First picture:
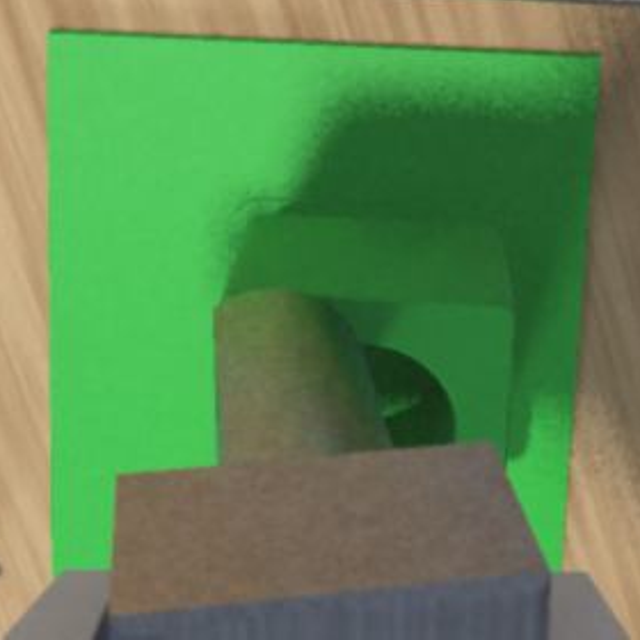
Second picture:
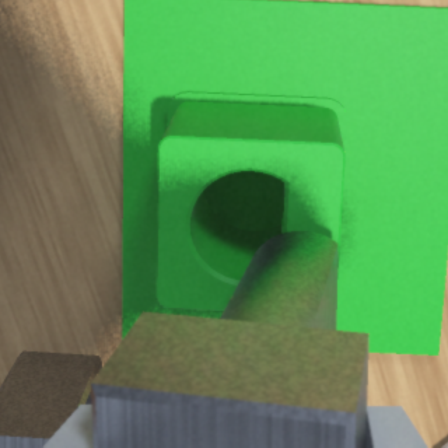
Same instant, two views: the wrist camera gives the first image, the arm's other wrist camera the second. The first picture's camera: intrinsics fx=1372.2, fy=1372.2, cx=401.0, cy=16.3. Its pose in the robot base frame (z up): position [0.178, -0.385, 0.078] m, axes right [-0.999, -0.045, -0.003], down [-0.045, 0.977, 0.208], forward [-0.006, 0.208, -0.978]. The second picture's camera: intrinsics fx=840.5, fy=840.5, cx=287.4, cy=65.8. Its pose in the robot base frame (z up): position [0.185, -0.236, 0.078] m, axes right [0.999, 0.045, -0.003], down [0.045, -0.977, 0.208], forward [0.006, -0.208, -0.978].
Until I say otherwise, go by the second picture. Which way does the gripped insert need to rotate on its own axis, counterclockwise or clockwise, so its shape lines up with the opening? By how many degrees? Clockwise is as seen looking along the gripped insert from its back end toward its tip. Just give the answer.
2.3° clockwise
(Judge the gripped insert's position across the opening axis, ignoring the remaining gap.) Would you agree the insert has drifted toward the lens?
No
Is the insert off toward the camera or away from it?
away
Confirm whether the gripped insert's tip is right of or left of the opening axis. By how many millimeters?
11.2 mm right
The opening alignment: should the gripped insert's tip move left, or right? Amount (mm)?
11.2 mm left
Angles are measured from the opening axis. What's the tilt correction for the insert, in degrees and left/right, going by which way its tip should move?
10.1° left
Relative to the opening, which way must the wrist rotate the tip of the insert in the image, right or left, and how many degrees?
Left, 10.1 degrees
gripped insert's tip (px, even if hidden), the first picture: [268, 372]
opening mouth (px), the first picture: [362, 434]
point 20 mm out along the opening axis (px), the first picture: [356, 528]
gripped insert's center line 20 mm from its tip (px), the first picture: [283, 463]
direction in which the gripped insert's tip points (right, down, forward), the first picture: [-0.17, -0.22, 0.96]
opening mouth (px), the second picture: [248, 228]
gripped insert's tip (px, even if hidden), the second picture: [305, 283]
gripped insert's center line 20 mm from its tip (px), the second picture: [286, 335]
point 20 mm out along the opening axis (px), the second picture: [243, 275]
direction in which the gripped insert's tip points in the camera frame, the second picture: [0.18, -0.19, 0.97]
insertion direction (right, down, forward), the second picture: [0.00, -0.21, 0.98]
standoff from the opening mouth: 3.4 mm
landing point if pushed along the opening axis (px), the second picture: [304, 275]
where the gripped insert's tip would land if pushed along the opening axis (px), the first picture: [271, 359]
